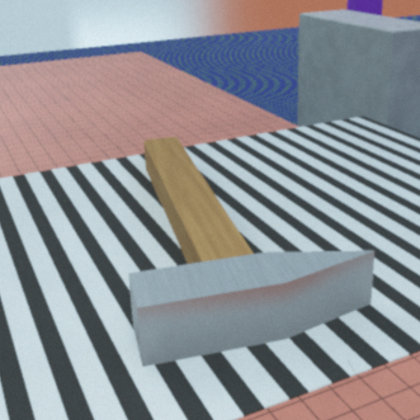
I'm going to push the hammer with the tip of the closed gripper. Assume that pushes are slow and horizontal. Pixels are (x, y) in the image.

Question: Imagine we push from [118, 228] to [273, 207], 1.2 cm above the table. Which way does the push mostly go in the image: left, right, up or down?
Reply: right

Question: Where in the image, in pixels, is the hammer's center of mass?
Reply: [229, 287]

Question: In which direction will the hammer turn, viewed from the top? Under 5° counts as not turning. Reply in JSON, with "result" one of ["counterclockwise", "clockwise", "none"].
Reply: {"result": "clockwise"}
